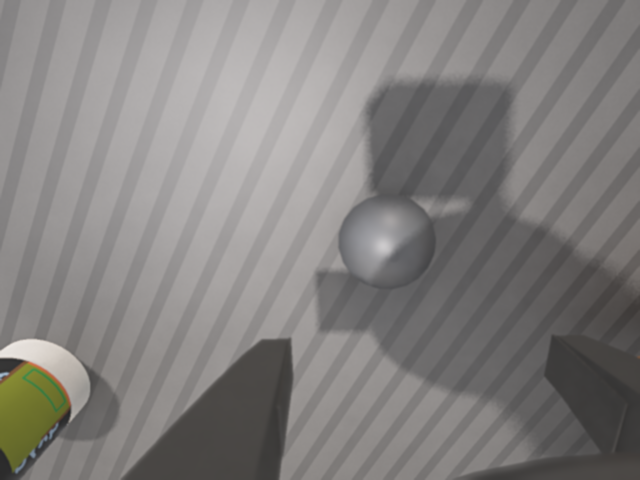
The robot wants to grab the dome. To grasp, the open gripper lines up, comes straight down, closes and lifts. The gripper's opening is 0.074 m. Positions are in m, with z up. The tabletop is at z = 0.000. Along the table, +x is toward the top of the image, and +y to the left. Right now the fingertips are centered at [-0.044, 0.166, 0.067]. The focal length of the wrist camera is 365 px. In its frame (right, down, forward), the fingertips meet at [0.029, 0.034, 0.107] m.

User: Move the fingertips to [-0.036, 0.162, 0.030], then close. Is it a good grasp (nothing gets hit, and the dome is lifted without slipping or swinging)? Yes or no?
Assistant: No

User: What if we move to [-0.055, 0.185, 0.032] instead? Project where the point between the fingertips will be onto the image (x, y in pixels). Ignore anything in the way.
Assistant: [345, 325]

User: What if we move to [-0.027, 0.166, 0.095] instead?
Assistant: [457, 368]

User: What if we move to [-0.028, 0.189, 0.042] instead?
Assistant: [336, 272]

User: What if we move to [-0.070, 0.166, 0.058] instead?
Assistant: [405, 404]
